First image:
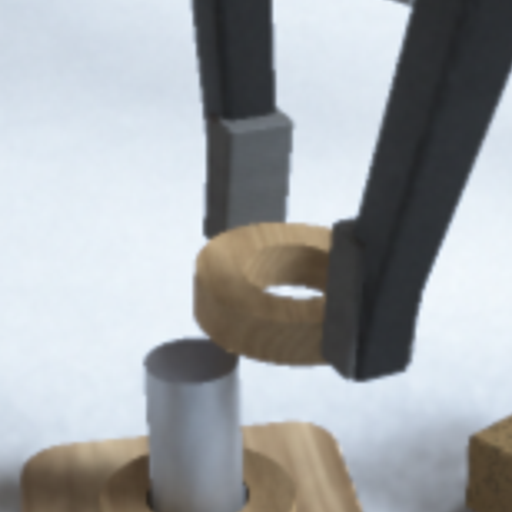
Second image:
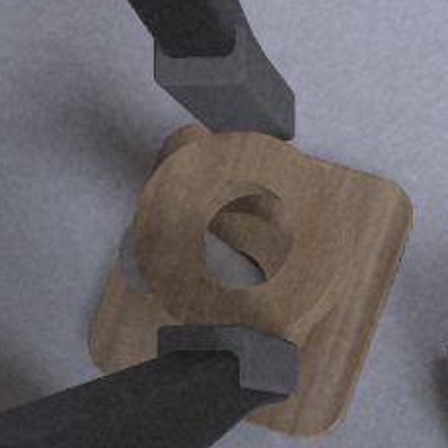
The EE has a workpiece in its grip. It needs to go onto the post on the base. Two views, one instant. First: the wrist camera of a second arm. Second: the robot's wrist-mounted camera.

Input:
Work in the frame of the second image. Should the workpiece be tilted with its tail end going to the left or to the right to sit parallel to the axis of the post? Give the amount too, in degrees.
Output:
3 deg left
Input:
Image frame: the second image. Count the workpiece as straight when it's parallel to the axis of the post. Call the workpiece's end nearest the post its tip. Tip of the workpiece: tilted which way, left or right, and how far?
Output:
3° to the left
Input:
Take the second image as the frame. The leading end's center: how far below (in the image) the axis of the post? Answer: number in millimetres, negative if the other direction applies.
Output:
0.5
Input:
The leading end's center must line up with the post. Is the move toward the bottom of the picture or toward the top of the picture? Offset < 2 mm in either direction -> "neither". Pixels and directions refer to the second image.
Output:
neither
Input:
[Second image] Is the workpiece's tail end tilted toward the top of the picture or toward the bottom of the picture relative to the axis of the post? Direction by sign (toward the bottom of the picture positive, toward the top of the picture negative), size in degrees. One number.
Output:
5
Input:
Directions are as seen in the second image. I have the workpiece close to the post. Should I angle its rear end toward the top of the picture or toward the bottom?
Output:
Top
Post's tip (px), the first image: (191, 360)
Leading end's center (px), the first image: (292, 313)
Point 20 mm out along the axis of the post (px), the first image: (186, 252)
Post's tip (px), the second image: (162, 252)
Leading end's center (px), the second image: (255, 246)
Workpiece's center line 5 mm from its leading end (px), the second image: (245, 239)
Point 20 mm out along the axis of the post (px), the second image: (98, 213)
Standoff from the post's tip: 4.3 mm
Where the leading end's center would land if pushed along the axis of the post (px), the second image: (265, 253)
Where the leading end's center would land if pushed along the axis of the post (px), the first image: (292, 335)
